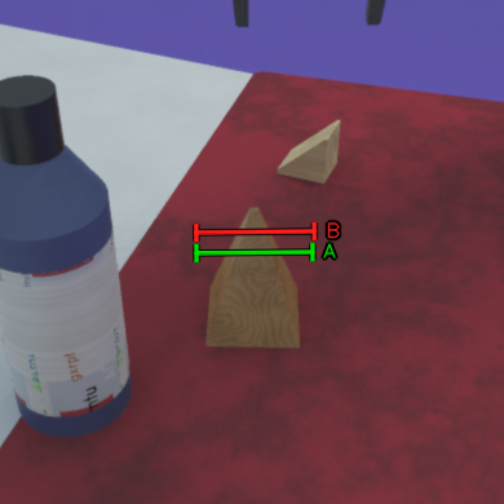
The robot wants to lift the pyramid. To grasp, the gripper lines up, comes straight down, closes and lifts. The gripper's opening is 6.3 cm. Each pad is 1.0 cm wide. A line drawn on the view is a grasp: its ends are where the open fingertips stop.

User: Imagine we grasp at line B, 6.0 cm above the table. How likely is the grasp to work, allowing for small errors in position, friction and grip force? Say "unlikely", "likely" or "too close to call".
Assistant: likely
